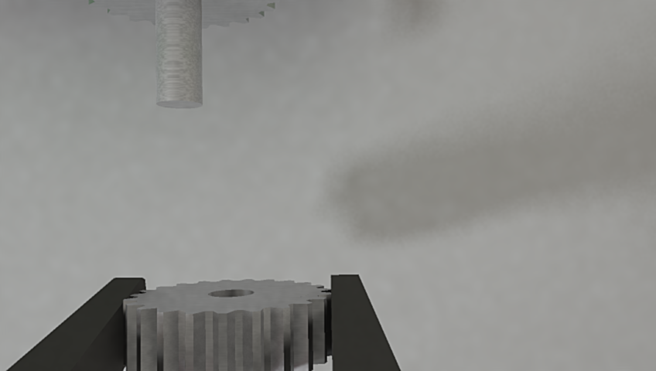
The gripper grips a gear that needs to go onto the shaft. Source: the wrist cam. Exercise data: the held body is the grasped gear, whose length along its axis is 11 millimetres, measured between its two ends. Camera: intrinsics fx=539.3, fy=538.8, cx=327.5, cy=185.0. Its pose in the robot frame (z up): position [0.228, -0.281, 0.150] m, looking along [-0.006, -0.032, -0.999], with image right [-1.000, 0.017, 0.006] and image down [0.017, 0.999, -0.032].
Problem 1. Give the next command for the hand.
Move the gear 8.9 mm left. Then push it straight on.
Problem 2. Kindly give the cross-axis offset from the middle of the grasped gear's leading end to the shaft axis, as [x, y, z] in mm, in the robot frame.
[8.8, 0.0, 1.7]
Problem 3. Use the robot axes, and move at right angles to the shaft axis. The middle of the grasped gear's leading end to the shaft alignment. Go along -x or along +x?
+x
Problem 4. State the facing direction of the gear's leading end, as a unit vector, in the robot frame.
[0.00, -1.00, 0.00]
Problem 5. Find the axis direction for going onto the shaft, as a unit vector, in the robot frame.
[0.00, -1.00, 0.00]
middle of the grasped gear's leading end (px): [231, 293]
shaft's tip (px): [179, 104]
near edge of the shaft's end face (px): [178, 100]
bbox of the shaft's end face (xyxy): [156, 100, 202, 108]
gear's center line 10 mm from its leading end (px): [231, 347]
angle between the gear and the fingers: 72°
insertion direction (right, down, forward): [-0.02, -1.00, 0.03]
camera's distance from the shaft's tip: 10.3 cm
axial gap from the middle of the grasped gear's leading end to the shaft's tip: 34.7 mm
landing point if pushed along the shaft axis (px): [229, 105]
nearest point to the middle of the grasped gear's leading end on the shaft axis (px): [181, 295]
